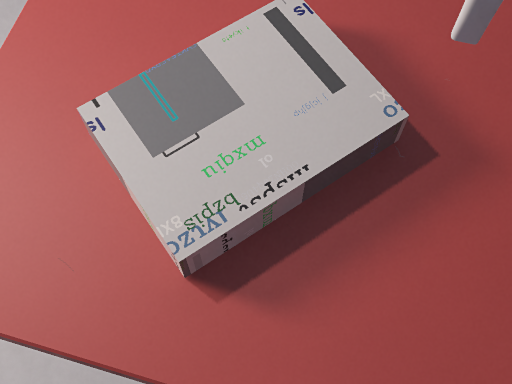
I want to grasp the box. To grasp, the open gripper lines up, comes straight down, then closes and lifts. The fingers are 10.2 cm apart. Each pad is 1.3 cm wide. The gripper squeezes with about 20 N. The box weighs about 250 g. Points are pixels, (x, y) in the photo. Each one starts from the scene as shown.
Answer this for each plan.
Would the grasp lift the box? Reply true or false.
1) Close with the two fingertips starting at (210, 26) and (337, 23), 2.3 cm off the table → false
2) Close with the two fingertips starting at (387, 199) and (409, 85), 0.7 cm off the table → false
